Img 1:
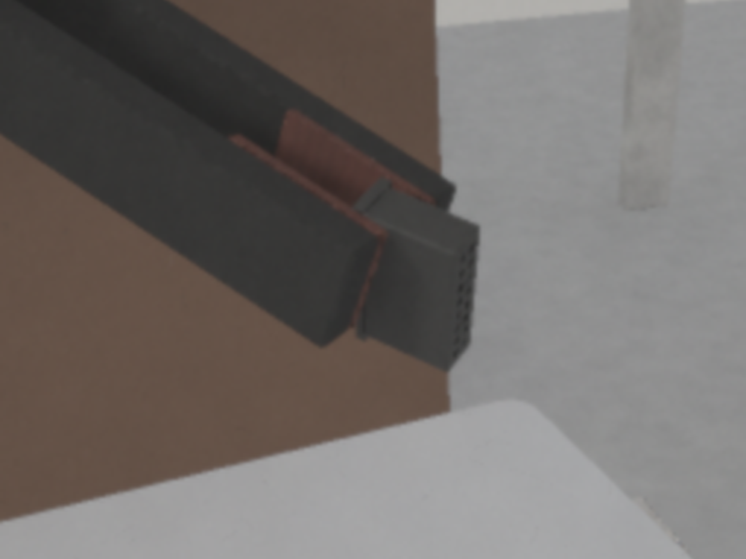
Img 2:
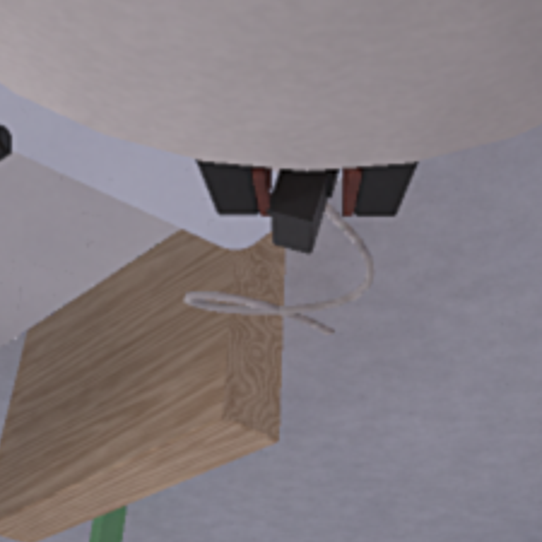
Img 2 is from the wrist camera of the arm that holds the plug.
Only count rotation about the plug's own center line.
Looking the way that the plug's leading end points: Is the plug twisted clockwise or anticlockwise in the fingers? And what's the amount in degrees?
clockwise, 15°
